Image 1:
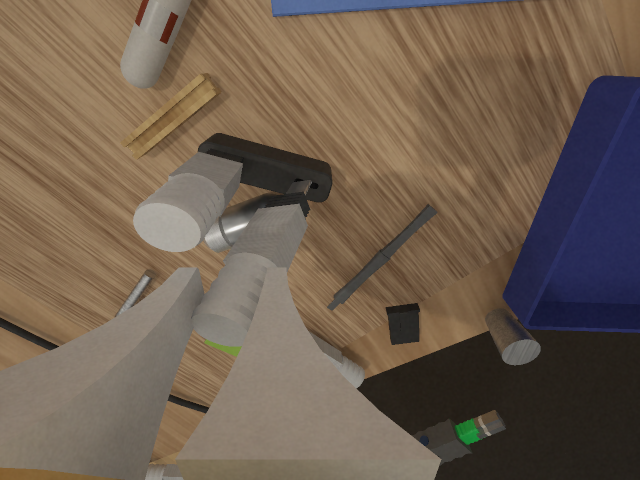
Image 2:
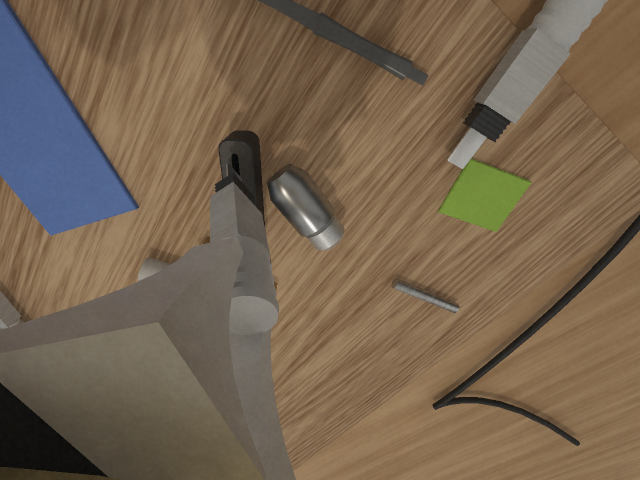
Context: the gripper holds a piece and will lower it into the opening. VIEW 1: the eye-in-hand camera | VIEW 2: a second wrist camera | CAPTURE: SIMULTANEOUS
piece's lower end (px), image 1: x=302, y=182
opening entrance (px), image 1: x=306, y=183
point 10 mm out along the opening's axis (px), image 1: x=305, y=192
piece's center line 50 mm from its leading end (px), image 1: x=257, y=262
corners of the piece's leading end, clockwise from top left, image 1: x=292, y=182, x=311, y=179, x=312, y=182, x=293, y=185
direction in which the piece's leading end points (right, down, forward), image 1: [0.24, -0.64, 0.73]
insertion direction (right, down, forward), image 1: [0.00, -0.50, 0.87]
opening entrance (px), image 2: x=235, y=166
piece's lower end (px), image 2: x=233, y=171
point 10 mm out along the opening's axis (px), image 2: x=229, y=173
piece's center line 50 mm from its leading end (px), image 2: x=241, y=249
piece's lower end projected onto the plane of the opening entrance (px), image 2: x=234, y=170
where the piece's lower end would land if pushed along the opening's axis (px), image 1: x=302, y=181

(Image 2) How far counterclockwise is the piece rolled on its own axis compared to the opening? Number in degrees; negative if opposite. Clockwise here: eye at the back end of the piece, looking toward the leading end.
31

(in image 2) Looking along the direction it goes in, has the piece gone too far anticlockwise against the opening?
Yes

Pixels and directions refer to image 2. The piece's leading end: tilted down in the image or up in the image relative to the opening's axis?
up

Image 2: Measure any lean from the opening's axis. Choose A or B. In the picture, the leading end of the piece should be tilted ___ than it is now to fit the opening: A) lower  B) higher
A

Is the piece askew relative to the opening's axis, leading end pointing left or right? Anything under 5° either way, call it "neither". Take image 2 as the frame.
left

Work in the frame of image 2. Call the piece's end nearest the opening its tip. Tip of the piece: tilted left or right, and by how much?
Left by 14°

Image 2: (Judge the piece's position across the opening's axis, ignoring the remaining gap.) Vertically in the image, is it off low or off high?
Low

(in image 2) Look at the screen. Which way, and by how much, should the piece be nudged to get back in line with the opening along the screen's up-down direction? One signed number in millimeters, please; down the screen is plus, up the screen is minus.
-2 mm

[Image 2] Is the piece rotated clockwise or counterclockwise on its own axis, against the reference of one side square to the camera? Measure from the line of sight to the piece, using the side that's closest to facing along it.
counterclockwise

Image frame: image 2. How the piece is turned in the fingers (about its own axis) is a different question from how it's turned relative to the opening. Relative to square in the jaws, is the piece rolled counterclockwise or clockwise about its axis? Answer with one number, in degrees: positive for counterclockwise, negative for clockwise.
17
